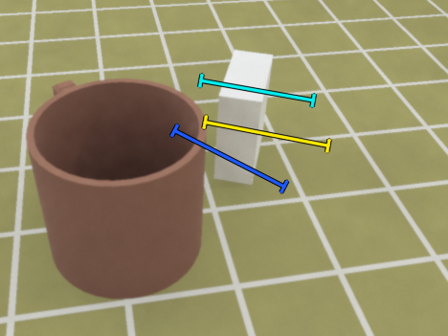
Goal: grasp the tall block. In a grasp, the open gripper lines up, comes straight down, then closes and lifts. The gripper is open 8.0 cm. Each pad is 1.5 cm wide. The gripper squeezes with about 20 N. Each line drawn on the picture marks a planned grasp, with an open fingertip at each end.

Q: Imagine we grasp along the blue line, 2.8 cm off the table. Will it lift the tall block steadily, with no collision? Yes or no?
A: No
